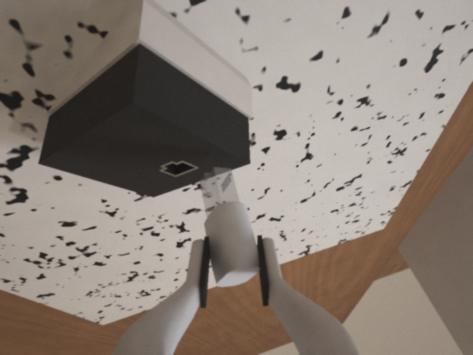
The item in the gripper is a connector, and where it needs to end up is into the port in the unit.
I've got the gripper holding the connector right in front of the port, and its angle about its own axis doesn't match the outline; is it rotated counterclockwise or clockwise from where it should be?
It's rotated 25° counterclockwise from where it should be.
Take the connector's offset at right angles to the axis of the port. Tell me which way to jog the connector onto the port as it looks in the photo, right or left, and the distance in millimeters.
Left, 14.0 millimeters
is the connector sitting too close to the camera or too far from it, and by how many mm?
too close to the camera, 13.9 mm
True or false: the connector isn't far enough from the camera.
True
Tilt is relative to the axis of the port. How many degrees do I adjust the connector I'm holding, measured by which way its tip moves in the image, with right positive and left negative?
10°
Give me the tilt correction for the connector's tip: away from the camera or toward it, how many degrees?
Toward the camera, 12°
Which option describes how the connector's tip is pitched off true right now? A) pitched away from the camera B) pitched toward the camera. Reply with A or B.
A
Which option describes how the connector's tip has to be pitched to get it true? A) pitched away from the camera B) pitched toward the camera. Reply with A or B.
B
